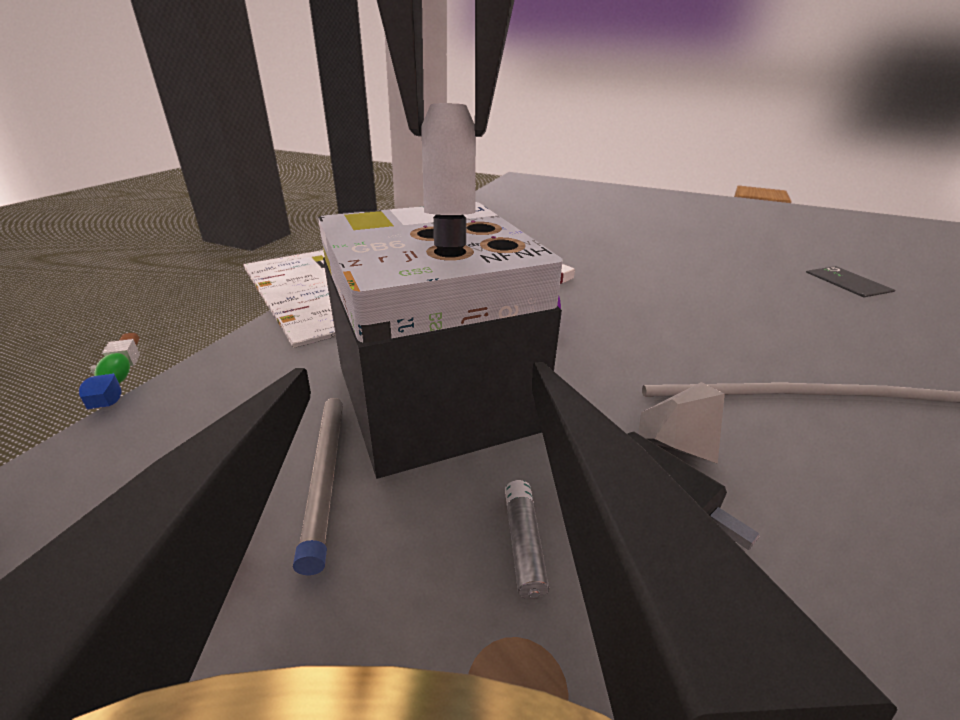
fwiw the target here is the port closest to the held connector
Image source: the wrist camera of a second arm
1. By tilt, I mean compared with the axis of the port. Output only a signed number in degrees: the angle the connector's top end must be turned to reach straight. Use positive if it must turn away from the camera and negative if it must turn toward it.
-10
